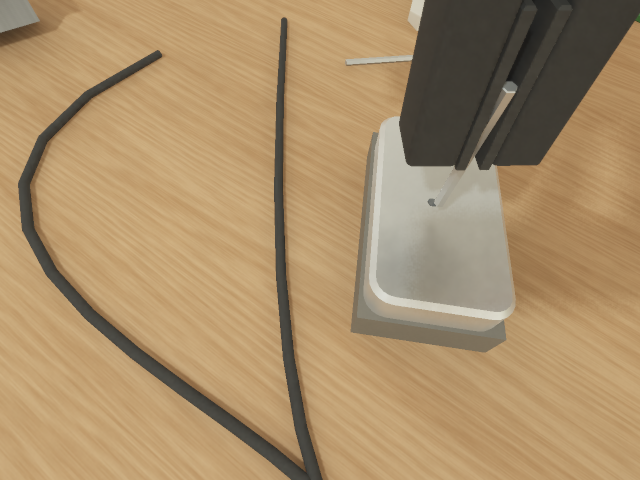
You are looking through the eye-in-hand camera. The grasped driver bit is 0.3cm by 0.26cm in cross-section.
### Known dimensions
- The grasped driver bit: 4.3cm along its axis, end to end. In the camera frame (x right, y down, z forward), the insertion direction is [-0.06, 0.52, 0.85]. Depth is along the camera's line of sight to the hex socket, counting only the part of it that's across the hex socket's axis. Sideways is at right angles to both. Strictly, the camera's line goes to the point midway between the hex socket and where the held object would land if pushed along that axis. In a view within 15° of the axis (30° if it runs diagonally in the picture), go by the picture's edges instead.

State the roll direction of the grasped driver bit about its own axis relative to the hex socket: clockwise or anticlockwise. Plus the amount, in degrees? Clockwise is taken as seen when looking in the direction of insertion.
Unclear from this view: probably between 14 deg clockwise and 16 deg anticlockwise. I'd look again from closer, or from another side.

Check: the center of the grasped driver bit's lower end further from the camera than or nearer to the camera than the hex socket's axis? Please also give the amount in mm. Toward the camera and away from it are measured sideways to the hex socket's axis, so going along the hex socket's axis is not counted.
Nearer, 5 mm

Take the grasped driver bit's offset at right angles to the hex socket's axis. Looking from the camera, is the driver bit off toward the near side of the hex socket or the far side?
Near side

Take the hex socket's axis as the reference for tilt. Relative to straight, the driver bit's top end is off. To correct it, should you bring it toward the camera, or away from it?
away

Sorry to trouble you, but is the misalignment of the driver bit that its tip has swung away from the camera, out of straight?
Yes

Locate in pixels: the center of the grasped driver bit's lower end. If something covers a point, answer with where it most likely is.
(438,202)

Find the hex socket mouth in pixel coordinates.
(432,202)

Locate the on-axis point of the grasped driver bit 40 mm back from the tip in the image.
(501,99)

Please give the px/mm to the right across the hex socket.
3.4

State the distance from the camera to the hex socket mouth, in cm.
12.0 cm

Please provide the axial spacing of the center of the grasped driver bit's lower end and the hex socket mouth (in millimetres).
7 mm

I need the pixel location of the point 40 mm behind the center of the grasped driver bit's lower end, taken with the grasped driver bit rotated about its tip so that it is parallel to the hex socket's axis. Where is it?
(508,77)

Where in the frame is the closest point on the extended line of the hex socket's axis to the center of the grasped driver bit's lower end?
(439,188)

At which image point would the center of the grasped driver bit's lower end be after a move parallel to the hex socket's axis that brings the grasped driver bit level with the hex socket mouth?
(431,216)
